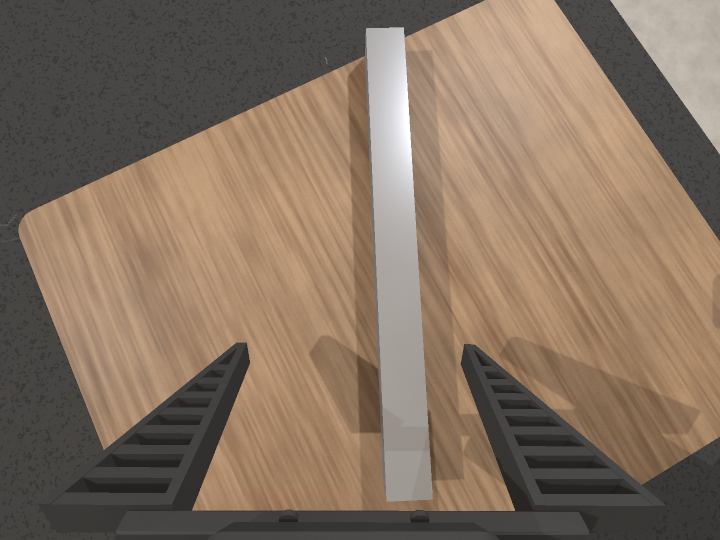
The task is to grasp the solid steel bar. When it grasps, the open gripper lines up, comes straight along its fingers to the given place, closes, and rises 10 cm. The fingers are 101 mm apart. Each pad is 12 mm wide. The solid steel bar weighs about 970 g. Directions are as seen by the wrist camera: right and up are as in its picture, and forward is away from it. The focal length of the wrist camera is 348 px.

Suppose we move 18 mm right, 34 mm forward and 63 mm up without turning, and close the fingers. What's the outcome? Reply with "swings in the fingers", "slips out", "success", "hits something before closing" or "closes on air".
success

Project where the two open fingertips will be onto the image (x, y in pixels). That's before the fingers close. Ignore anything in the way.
[298, 228] and [476, 230]

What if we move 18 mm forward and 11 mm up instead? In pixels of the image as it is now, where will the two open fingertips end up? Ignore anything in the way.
[259, 323] and [452, 325]

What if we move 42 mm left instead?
[159, 352] and [374, 354]

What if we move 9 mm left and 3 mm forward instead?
[231, 351] and [441, 352]

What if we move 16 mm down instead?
[248, 386] and [462, 387]

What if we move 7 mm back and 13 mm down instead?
[243, 385] and [467, 386]

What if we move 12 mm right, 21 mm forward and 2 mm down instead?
[284, 347] and [473, 348]

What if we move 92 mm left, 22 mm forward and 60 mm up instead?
[89, 230] and [279, 232]
